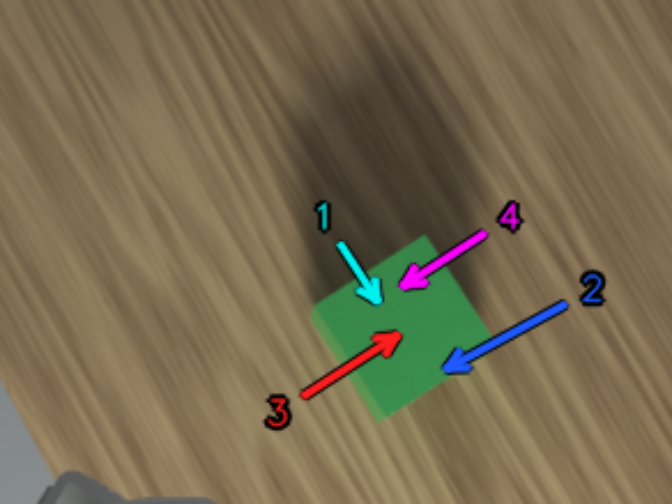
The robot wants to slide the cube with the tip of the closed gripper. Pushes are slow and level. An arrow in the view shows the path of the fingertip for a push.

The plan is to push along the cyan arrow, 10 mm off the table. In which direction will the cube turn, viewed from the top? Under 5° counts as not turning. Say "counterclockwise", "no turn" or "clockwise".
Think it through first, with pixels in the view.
The push goes from (340, 244) to (377, 300).
In the view, it goes mostly down.
The center of mass is at (400, 331). Projected to the push's height, it's at (397, 335).
The push's line passes through the center of mass.
Pushing down, through the center of mass, slides it with almost no turn.
Answer: no turn
